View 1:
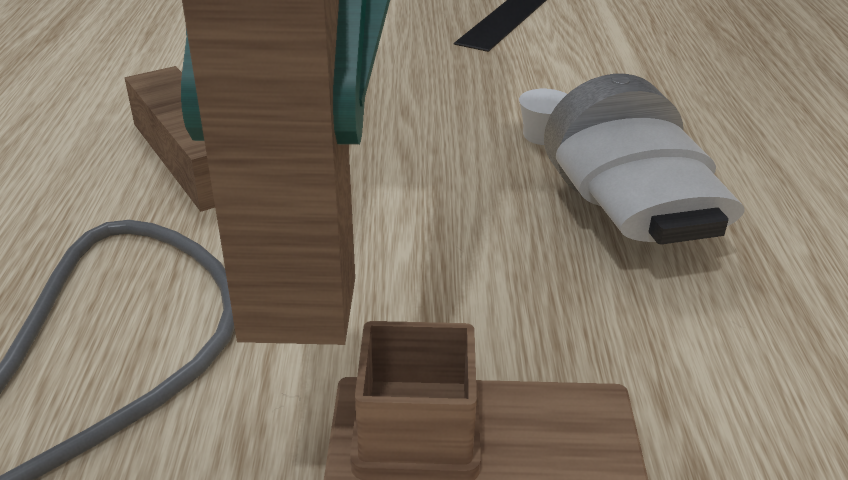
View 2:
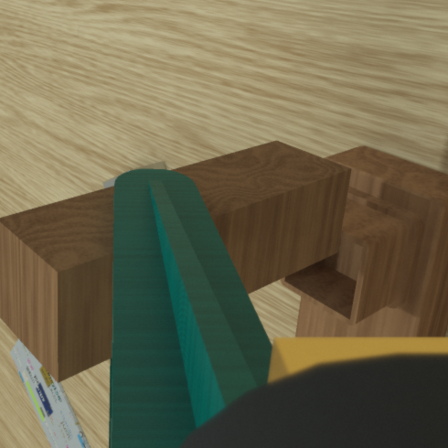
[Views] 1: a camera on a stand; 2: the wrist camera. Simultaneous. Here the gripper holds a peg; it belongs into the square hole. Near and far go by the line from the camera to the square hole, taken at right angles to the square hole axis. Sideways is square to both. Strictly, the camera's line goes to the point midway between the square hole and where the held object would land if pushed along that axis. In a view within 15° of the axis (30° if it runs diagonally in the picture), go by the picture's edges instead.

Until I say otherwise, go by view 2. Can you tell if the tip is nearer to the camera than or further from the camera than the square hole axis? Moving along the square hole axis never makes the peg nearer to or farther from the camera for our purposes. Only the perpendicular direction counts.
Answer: nearer
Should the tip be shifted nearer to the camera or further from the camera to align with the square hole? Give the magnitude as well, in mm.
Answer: further, 21 mm
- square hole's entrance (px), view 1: [417, 360]
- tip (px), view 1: [299, 308]
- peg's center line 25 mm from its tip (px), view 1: [290, 224]
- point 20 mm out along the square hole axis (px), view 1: [417, 299]
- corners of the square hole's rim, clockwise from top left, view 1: [370, 325], [467, 328], [468, 398], [362, 396]
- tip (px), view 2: [306, 194]
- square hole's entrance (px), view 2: [320, 265]
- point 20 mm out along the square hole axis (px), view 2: [278, 285]
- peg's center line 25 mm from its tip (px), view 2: [246, 216]
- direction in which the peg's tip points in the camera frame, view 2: [0.81, -0.17, 0.56]
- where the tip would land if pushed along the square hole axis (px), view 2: [338, 183]
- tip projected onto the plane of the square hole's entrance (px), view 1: [303, 353]
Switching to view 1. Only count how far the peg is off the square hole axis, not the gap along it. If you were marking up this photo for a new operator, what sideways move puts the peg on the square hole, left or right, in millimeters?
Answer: Right, 29 mm
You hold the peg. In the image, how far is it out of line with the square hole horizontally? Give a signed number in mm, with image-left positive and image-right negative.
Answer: +29 mm
